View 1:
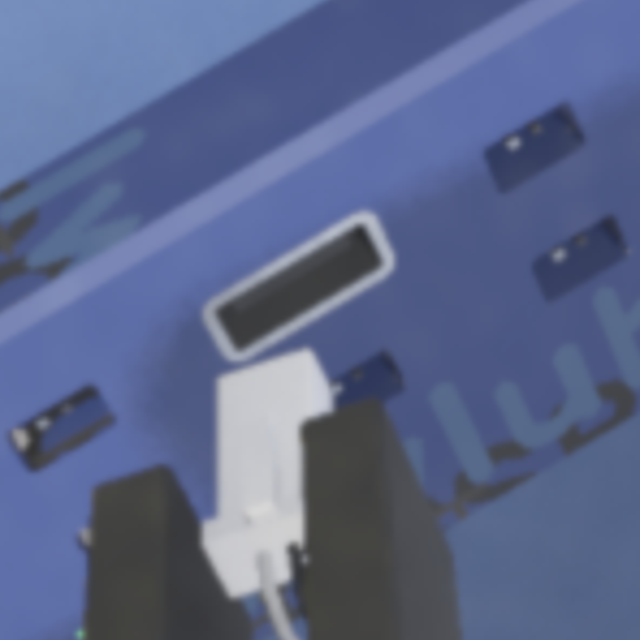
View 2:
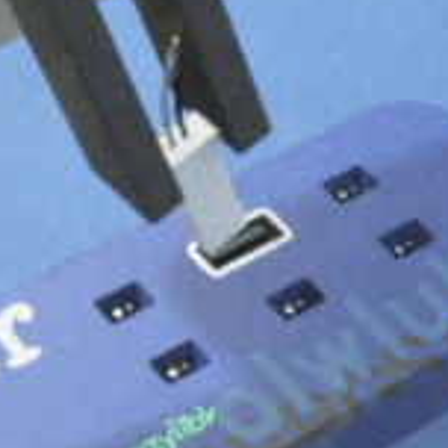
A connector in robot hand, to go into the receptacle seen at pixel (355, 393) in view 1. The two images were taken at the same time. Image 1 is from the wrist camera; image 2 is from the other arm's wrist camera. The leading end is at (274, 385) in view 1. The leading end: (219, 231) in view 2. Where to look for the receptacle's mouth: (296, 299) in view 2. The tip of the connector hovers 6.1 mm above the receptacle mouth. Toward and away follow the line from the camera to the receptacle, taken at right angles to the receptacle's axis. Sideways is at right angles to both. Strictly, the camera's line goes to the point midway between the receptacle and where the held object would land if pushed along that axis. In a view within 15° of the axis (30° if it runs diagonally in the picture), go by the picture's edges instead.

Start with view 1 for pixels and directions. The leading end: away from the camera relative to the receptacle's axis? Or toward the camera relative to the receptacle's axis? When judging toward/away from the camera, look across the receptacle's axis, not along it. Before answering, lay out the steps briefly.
View 1: leading end at (274, 385), receptacle at (355, 393)
View 2: leading end at (219, 231), receptacle at (296, 299)
Let g be the gap along the axis, d the offset away from view 1's camera, and s the offset to the right in view 1
s ≈ -4.5 mm
In view 1 it looks -3.7 mm out along the axis: 0.71 g + 0.7 d + 0.01 s = -3.7
In view 2 it looks 6.8 mm out along the axis: 0.67 g - 0.47 d + 0.58 s = 6.8
Solving: g = 6.1 mm, d = -11.4 mm
Final answer: toward

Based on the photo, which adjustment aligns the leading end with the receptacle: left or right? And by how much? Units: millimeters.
right, 4.5 mm

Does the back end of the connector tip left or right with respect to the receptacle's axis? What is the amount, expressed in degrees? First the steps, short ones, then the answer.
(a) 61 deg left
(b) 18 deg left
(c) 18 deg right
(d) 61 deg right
Leading end at (274, 385)
10 mm back along its center line: (276, 474)
If it were straight, that would be at (331, 472)
The difference has a component of 46.2 px left
At about 14.98 px/mm, that's 46.2 / 14.98 = 3.1 mm
Its back end leans asin(3.1 / 10) = 18° that way, so its leading end points right
Final answer: b

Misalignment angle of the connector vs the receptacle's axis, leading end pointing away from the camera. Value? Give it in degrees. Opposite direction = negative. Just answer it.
12

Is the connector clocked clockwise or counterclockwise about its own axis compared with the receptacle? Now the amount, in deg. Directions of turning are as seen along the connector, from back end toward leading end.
clockwise, 1 deg
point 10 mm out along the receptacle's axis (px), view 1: (412, 475)
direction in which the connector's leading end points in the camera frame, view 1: [-0.02, -0.56, 0.83]
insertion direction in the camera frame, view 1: [-0.38, -0.55, 0.74]
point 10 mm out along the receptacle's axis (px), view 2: (305, 247)
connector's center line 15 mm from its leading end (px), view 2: (186, 157)
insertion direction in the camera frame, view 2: [-0.09, 0.53, 0.85]
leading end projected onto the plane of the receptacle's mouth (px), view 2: (214, 263)
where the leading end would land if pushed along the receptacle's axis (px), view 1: (241, 335)

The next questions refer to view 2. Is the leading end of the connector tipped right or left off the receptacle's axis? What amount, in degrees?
right, 21 deg

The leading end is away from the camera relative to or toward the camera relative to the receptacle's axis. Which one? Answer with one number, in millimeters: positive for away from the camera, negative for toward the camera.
4.0

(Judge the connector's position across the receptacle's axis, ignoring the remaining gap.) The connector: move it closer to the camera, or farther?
Closer

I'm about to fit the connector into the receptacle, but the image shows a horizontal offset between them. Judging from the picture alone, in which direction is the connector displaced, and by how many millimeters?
Left, 11.6 mm.
